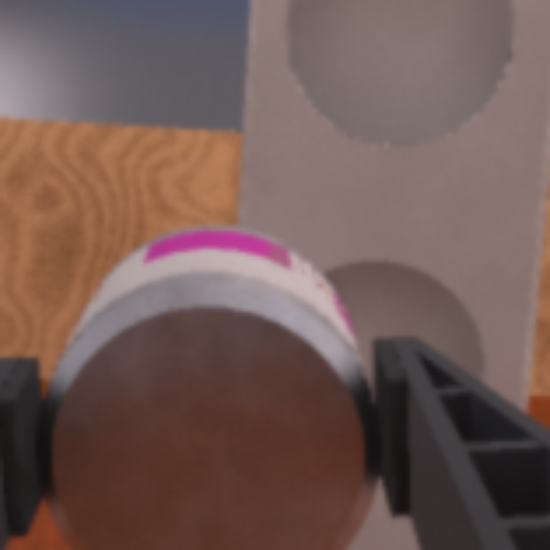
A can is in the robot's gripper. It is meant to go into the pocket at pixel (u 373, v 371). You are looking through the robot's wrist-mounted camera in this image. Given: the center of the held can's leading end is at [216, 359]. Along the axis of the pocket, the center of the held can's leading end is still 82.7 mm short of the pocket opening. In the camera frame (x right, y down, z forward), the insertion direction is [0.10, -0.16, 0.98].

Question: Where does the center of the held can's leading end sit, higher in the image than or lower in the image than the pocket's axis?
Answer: higher
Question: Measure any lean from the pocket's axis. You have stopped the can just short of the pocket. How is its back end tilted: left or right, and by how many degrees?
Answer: Right, 6.6°
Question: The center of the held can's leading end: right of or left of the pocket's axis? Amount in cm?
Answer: 1.9 cm left
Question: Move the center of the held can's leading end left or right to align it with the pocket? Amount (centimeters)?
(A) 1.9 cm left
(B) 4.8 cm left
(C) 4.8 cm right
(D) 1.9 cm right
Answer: D
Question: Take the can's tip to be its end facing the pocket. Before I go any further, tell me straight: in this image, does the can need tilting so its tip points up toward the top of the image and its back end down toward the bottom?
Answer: No
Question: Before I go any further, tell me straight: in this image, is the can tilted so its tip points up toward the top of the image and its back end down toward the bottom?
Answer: Yes
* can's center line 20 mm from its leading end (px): [213, 401]
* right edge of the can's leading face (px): [338, 357]
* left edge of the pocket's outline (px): [263, 369]
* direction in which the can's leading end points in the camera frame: [-0.01, -0.25, 0.97]
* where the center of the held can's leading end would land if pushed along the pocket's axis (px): [275, 293]
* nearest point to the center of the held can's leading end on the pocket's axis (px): [357, 470]
